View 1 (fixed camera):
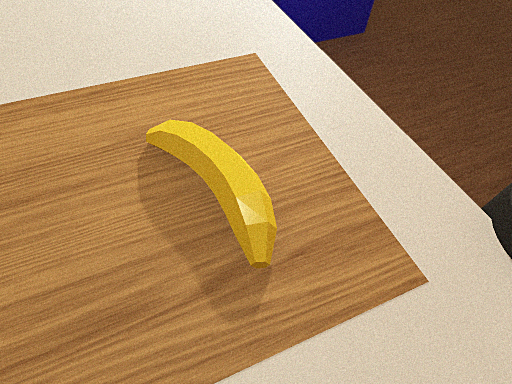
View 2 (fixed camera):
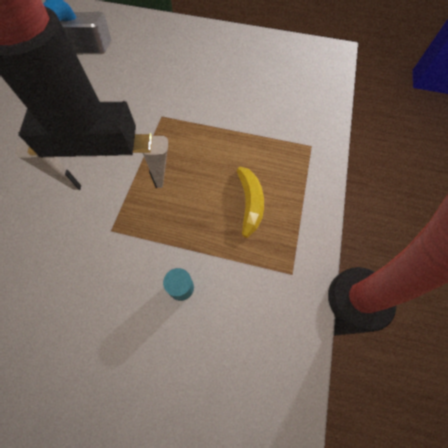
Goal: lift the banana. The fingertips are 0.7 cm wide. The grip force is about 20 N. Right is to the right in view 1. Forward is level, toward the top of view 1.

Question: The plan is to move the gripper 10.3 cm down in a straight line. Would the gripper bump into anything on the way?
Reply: No
